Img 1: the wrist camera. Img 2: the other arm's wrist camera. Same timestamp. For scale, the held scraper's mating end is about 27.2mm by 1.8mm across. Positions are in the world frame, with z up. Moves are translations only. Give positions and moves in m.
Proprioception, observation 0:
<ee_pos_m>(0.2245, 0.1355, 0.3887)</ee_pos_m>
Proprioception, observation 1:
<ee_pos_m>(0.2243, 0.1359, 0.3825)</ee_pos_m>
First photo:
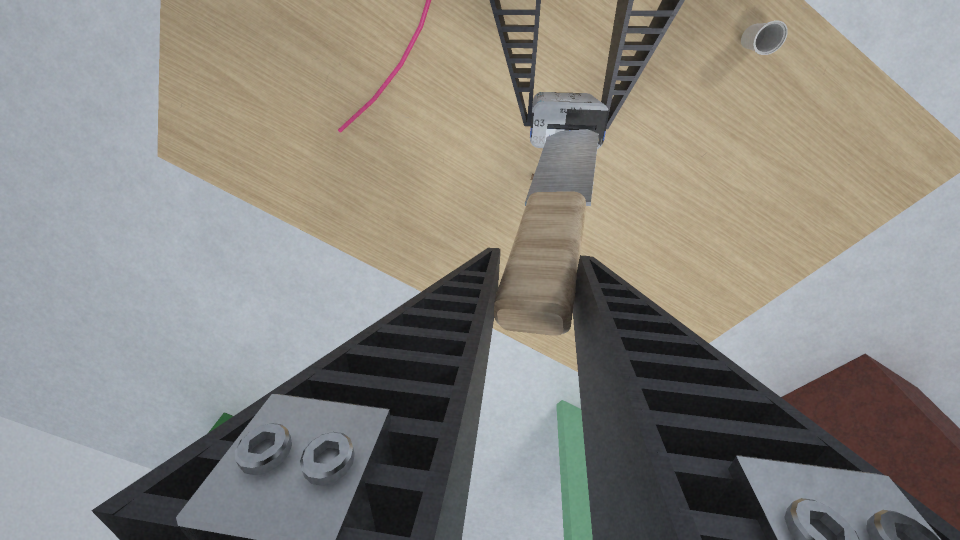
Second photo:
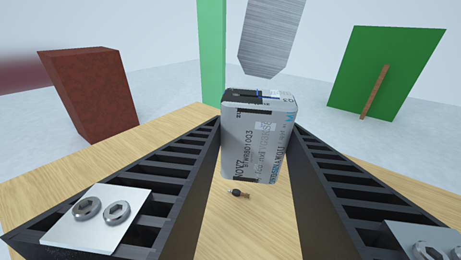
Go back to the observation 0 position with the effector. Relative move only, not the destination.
(0.0002, -0.0004, 0.0062)
